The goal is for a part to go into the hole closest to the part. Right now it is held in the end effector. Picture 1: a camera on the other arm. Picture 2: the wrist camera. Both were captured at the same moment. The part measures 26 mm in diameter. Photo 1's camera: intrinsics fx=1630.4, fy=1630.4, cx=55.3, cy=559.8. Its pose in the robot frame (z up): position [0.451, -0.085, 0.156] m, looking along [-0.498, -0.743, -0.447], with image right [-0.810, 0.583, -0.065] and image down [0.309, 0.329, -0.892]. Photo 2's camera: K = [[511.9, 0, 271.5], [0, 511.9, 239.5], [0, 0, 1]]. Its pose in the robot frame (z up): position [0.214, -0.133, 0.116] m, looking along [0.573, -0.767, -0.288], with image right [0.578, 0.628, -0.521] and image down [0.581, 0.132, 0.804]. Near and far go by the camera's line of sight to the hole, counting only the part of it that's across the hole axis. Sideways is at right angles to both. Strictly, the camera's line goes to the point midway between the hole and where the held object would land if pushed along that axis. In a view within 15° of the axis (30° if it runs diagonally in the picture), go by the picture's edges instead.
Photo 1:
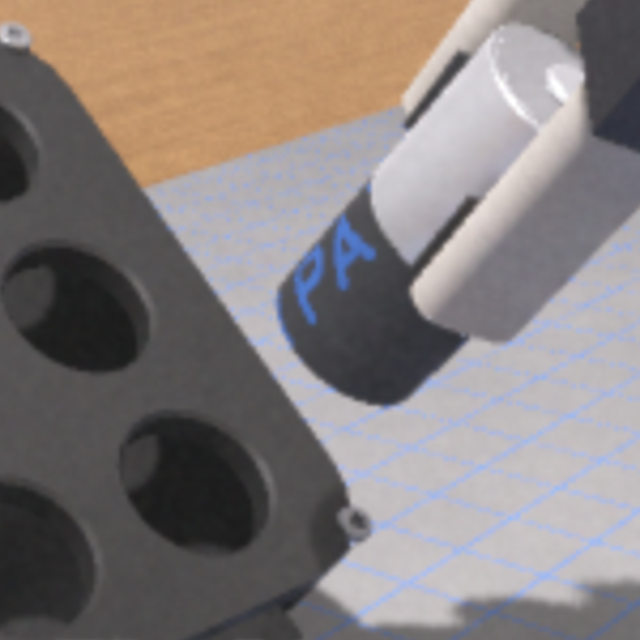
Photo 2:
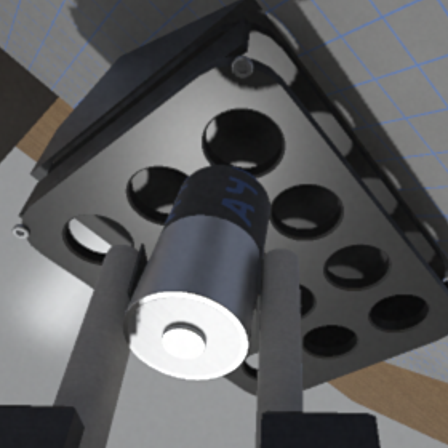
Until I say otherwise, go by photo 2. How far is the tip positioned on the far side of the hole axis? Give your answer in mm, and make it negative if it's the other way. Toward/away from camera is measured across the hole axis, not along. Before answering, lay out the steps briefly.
Photo 2: tip at (224, 205), hole at (243, 145)
Photo 1: tip at (347, 337), hole at (198, 481)
Let g be the gap along the axis, d the offset away from photo 2's camera, and s the offset to the right in photo 2
s ≈ -3.6 mm
In photo 2 it looks 16.9 mm out along the axis: 0.55 g + 0.84 d + 0.02 s = 16.9
In photo 1 it looks 30.6 mm out along the axis: 0.66 g - 0.27 d - 0.7 s = 30.6
Solving: g = 40.1 mm, d = -6.0 mm
=> -6.0

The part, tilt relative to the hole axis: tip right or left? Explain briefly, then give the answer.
Tip at (224, 205)
50 mm back along its center line: (184, 339)
If it were straight, that would be at (205, 356)
The difference has a component of 22.2 px left
At about 4.87 px/mm, that's 22.2 / 4.87 = 4.6 mm
Its tail end leans asin(4.6 / 50) = 5° that way, so its tip points right
=> Right

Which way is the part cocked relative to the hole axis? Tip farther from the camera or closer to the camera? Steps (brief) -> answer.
If it were straight, the part would be seen about 40° from end-on
It's seen about 35° from end-on
Its tail end leans 40 - 35 = 5° closer to the camera, so its tip points farther from the camera
=> Farther
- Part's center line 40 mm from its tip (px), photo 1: (521, 150)
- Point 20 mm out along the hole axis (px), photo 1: (251, 415)
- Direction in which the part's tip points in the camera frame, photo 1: [-0.45, 0.52, 0.73]
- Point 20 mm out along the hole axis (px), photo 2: (239, 180)
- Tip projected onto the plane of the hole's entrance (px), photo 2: (234, 129)
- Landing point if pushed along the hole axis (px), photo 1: (233, 477)

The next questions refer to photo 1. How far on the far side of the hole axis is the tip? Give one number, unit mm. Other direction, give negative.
5.6

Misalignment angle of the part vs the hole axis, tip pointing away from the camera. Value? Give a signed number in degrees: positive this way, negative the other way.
-7

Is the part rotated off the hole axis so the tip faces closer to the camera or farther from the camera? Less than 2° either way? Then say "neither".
Closer
